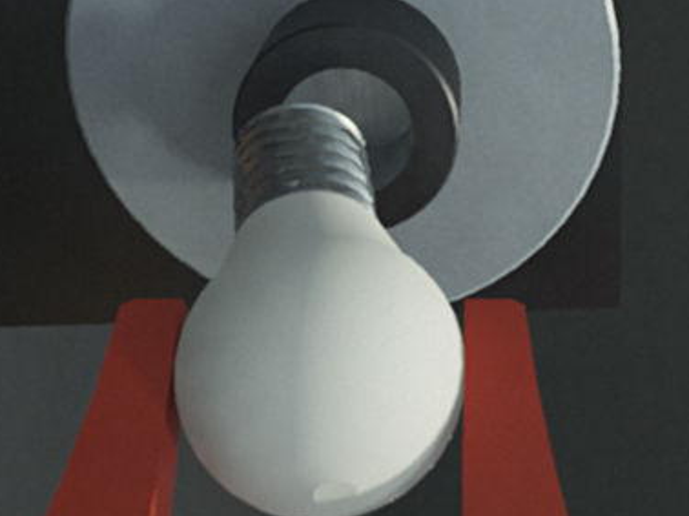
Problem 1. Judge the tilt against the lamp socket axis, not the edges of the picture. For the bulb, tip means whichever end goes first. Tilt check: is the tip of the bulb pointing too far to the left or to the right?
left
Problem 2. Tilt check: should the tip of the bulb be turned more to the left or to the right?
right
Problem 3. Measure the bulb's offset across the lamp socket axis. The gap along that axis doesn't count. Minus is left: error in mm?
-4 mm
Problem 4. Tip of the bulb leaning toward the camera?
Yes
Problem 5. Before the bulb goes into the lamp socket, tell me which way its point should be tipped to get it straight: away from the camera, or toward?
Away
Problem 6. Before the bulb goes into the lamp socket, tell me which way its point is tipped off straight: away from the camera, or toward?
Toward
